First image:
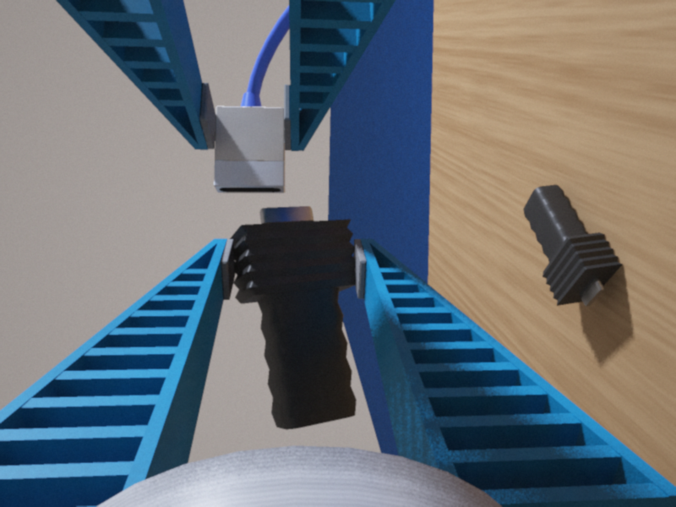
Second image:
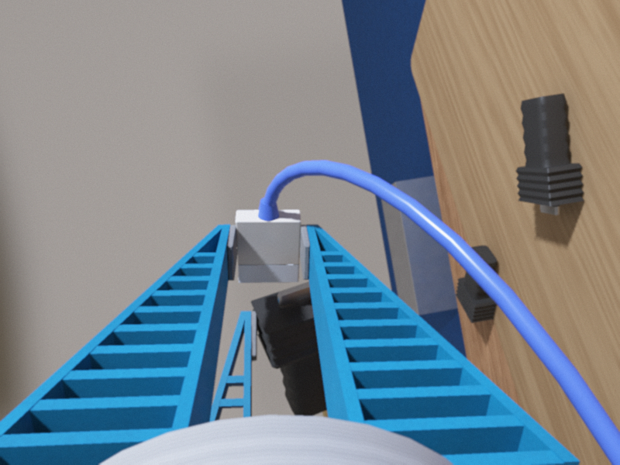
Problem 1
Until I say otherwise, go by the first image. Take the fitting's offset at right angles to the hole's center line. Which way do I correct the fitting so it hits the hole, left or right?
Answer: left

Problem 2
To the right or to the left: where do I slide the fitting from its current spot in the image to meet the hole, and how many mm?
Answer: To the left, 12.0 mm

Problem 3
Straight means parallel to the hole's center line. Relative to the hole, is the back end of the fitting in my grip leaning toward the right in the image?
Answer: Yes

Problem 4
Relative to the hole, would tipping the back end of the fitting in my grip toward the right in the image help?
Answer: No

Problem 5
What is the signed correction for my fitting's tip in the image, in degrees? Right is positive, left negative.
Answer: 8°
